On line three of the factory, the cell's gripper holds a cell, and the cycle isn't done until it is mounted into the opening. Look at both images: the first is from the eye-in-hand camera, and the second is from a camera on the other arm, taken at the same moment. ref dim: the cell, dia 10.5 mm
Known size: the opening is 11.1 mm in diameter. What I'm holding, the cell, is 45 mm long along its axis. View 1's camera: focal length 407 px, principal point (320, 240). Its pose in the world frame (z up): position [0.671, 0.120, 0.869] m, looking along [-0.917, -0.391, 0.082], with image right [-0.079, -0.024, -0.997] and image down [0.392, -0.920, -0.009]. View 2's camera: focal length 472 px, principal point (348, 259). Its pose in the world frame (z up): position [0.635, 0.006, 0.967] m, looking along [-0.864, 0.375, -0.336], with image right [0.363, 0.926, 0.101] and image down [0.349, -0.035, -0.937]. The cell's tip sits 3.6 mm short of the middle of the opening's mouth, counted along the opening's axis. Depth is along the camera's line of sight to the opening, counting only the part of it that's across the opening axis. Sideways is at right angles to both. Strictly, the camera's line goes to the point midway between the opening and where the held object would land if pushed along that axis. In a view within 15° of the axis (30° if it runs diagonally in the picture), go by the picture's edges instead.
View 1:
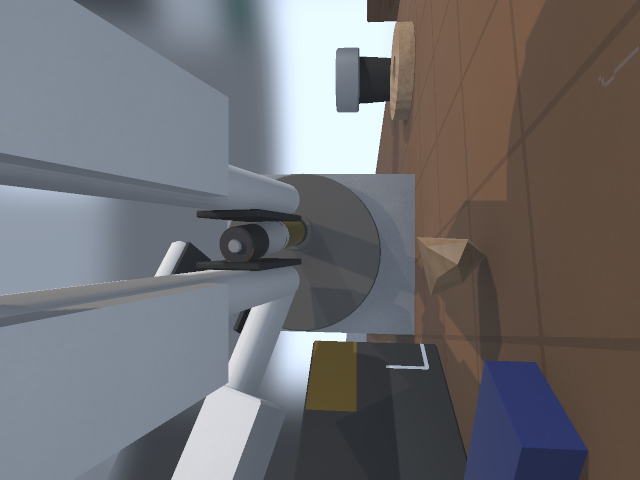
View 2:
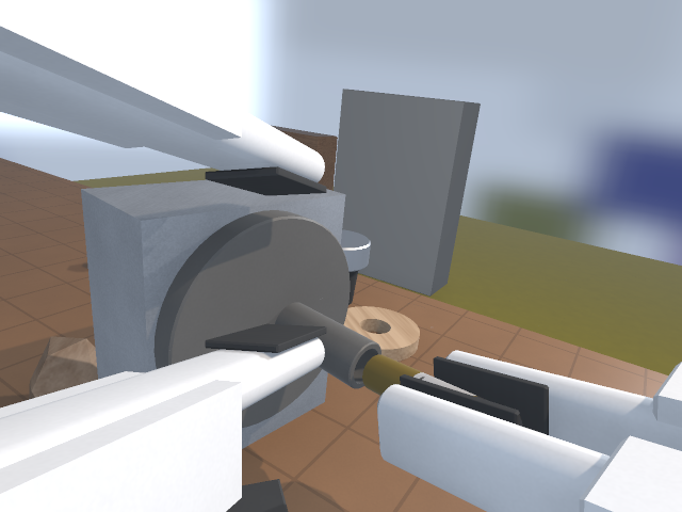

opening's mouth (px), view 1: (293, 231)
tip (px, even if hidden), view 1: (291, 231)
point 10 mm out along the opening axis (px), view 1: (289, 229)
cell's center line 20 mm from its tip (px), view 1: (270, 236)
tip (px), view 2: (375, 371)
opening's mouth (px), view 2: (366, 366)
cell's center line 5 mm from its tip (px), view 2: (387, 377)
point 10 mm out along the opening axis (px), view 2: (393, 381)
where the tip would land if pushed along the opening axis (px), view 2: (366, 366)
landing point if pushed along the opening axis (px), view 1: (293, 231)
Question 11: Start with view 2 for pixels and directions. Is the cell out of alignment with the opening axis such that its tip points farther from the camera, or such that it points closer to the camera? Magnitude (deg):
15° farther
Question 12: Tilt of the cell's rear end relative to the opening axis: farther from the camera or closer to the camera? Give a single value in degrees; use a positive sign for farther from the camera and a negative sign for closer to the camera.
-15
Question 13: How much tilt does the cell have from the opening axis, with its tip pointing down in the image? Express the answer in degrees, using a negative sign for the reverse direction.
3
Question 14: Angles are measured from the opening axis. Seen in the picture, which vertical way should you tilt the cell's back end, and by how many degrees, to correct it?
Down, 3°
